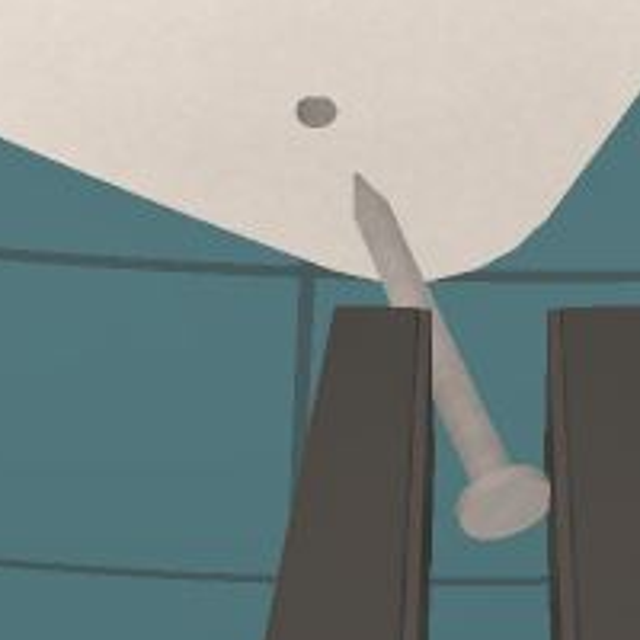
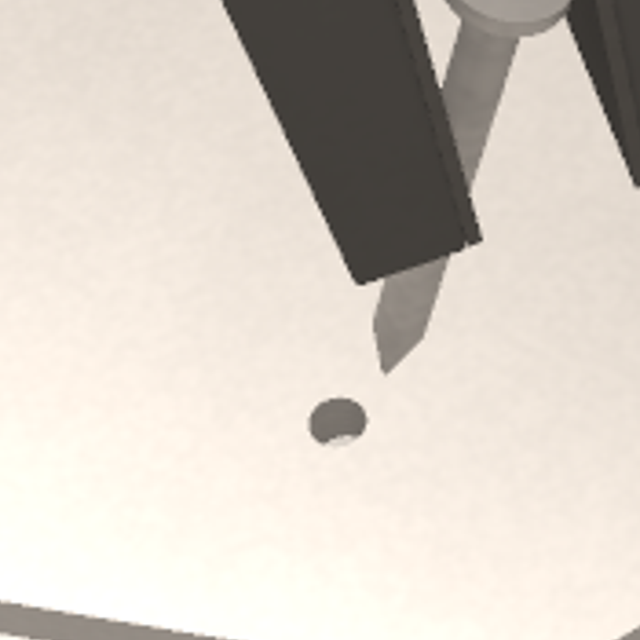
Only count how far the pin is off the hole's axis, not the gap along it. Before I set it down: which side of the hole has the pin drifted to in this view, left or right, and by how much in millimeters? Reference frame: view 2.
Right, 3 millimeters

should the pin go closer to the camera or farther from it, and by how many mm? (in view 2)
farther from the camera, 1 mm

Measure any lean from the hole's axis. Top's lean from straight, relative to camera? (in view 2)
2.9° toward the camera.

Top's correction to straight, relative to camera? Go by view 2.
2.9° away from the camera.

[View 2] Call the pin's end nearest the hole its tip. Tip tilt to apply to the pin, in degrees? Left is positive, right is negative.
-15.2°

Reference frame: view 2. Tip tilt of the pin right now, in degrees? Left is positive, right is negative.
+15.2°

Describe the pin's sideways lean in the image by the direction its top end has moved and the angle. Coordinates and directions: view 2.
Right, 15.2°
